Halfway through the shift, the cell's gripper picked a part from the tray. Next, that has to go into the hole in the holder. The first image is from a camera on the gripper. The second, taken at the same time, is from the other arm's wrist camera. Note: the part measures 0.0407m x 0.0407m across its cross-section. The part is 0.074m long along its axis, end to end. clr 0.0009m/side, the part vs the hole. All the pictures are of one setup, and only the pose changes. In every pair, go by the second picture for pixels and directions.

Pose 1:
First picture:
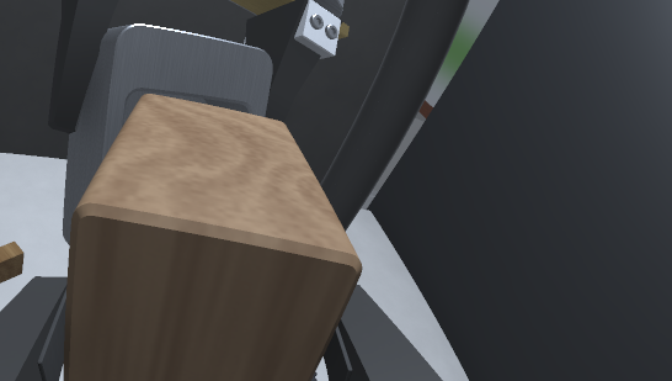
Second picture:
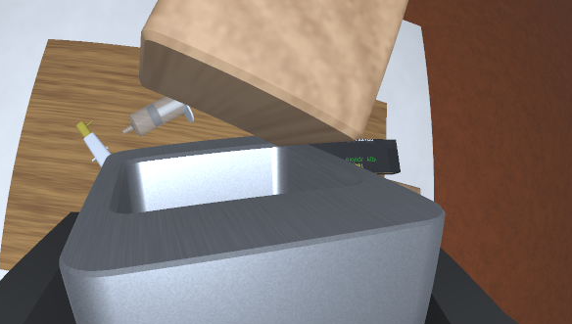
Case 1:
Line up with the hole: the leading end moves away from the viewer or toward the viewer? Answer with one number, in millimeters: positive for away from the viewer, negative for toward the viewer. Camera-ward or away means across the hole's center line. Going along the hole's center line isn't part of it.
-0.2

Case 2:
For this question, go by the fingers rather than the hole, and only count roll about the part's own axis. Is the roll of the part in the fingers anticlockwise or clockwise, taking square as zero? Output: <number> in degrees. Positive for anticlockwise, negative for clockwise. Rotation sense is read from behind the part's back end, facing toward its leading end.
-10

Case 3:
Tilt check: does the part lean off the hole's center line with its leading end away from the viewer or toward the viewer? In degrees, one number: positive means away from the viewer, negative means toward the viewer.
-18

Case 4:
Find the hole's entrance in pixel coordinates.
[222, 167]

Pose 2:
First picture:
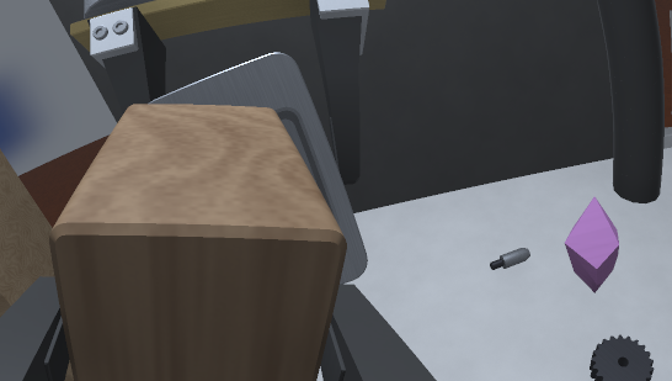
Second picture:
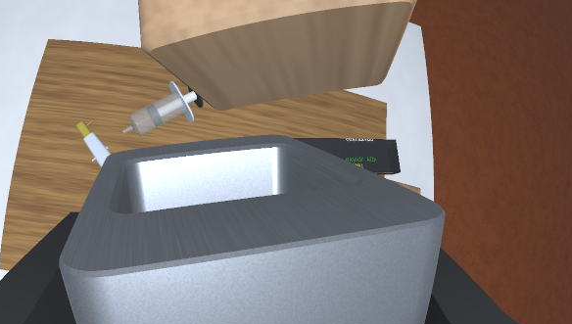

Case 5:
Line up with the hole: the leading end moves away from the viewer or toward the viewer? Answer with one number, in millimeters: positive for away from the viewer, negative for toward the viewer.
7.0

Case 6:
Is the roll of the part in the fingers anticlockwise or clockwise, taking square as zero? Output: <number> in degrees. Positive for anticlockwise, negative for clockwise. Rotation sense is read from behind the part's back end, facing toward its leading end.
0

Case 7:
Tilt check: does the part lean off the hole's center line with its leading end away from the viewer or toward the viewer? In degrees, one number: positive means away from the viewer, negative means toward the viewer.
-21

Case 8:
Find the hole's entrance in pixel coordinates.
[222, 167]

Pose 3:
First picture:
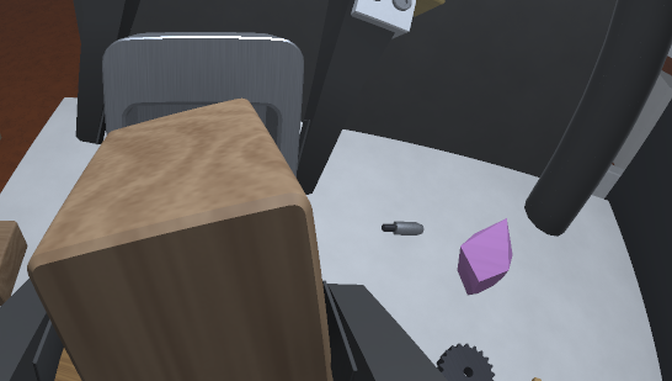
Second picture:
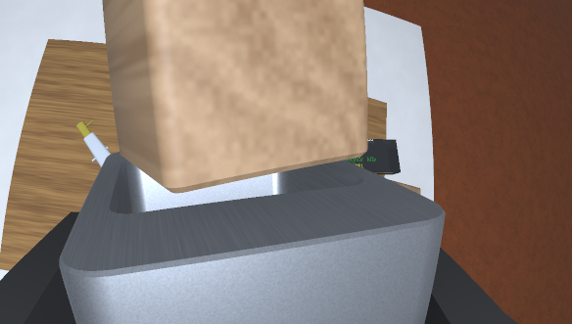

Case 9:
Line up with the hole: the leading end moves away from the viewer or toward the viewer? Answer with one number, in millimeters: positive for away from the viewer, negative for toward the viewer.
-0.5

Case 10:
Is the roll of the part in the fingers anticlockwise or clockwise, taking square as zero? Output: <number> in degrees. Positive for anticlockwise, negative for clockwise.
16

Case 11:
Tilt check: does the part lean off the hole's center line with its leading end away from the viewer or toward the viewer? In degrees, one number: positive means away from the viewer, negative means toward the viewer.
0

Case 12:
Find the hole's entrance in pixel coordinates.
[222, 167]

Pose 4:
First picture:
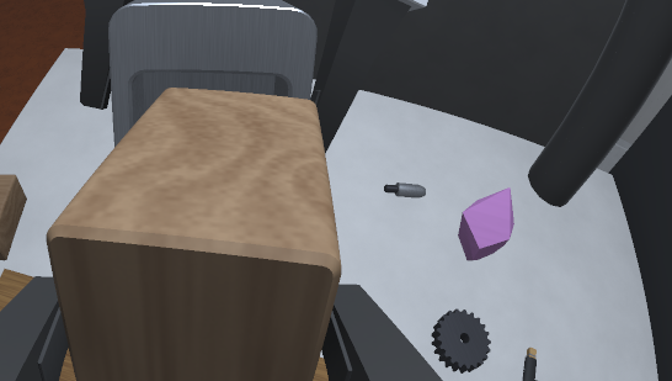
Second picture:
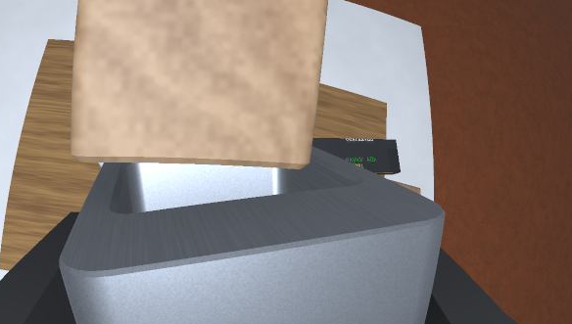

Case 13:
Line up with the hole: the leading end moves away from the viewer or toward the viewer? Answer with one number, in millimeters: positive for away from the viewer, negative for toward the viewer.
-1.4

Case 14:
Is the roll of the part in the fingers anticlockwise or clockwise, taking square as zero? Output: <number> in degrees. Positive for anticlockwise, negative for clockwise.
0

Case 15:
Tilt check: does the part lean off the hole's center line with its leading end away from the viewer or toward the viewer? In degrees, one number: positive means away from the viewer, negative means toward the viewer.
-1

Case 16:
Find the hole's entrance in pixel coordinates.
[222, 167]

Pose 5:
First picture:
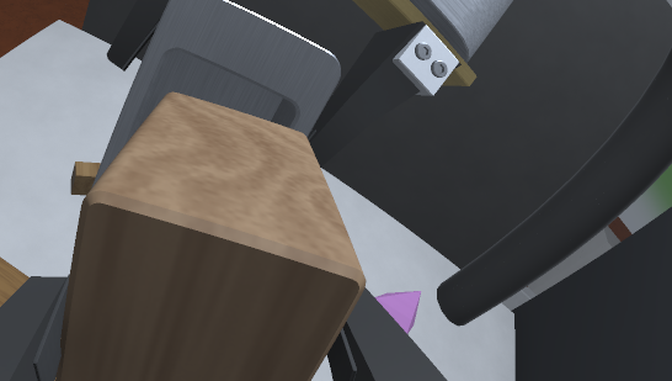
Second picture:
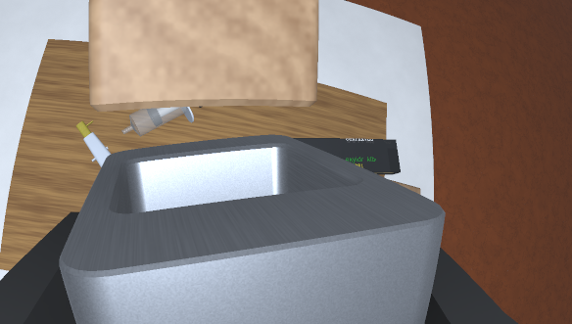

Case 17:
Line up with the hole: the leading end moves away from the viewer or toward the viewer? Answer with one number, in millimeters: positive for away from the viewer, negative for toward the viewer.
-4.6

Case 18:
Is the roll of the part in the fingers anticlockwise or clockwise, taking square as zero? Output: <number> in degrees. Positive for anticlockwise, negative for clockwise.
-15

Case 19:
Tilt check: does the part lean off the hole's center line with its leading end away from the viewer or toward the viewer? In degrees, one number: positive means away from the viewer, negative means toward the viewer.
-2

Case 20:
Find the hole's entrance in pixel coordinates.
[222, 167]

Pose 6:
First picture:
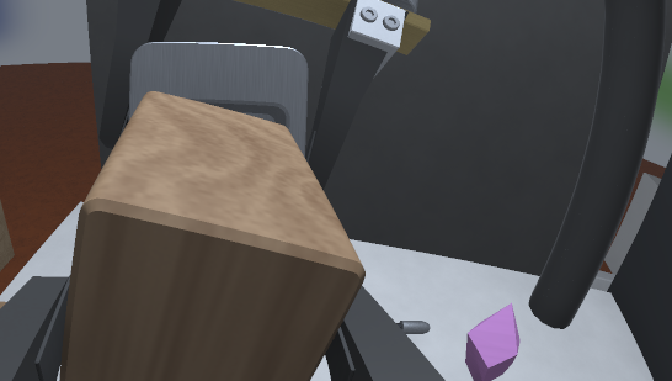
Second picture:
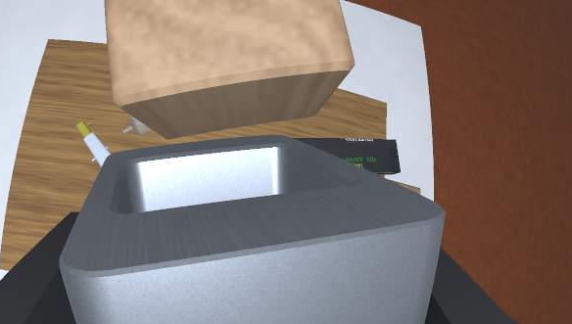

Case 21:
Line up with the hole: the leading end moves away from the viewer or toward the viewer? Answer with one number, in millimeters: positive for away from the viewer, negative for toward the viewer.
-1.4

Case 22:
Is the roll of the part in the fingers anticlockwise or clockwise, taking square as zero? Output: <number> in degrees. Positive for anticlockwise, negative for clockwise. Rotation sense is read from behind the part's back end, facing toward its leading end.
-13

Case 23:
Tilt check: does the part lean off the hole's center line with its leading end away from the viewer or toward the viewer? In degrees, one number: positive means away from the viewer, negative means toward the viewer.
-18

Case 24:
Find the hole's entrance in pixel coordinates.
[222, 167]
